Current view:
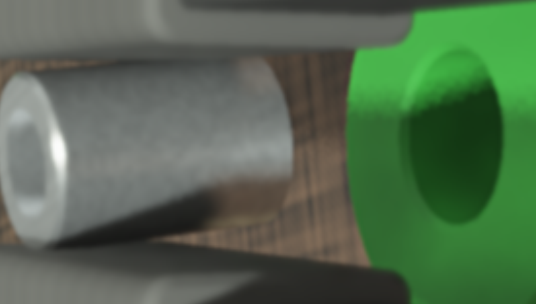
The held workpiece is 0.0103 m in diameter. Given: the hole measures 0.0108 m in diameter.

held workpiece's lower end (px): (250, 136)
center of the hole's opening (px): (448, 137)
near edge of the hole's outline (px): (499, 137)
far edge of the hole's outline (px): (402, 137)
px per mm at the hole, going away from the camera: 9.0
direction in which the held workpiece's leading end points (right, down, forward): [0.92, -0.12, 0.36]
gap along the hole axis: 13.7 mm
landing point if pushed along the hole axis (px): (449, 136)
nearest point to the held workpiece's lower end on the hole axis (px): (249, 138)
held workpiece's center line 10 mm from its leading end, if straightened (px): (92, 137)
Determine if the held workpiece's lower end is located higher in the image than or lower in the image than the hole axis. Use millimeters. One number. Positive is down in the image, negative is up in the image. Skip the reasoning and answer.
-0.1
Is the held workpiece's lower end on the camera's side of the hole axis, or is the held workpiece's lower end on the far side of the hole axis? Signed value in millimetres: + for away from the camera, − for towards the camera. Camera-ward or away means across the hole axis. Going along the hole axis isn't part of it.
-0.1
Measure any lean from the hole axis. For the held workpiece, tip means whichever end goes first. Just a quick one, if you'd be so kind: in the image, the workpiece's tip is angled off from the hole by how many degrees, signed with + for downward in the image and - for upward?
-6°
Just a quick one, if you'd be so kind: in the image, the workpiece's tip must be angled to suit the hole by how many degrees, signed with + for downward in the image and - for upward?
+6°
